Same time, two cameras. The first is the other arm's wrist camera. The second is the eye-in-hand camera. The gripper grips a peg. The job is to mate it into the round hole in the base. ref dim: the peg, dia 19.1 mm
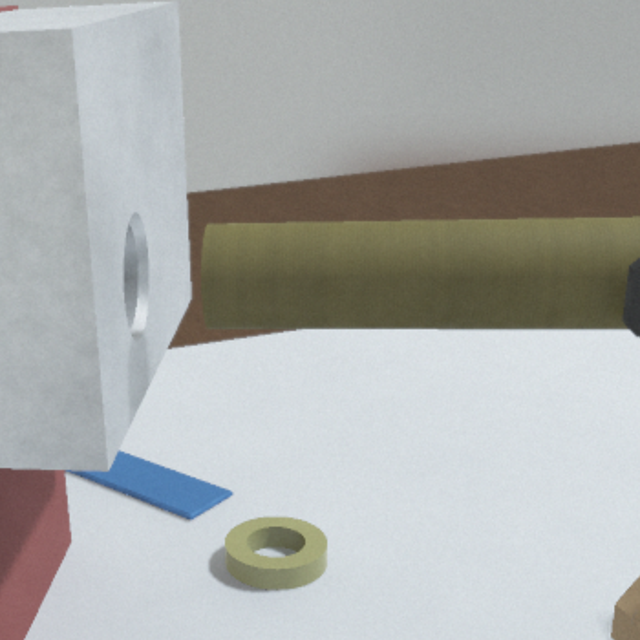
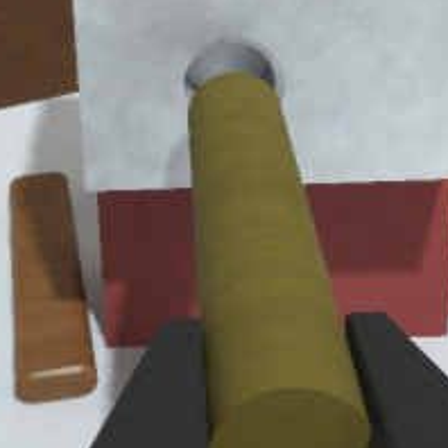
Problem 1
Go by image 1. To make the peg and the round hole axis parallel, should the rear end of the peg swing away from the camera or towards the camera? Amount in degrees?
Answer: 0°
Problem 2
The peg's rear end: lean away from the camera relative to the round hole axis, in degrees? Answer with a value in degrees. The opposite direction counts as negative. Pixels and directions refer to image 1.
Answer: 0
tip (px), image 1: (208, 276)
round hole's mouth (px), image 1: (137, 277)
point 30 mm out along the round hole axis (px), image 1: (300, 276)
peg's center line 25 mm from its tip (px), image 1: (347, 275)
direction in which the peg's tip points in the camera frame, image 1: [-0.98, -0.02, 0.19]
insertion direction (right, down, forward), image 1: [-0.98, -0.02, 0.18]
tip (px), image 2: (234, 115)
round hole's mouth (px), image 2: (230, 88)
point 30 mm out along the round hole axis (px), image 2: (242, 154)
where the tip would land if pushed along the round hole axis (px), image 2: (229, 88)
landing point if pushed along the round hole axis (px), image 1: (136, 276)
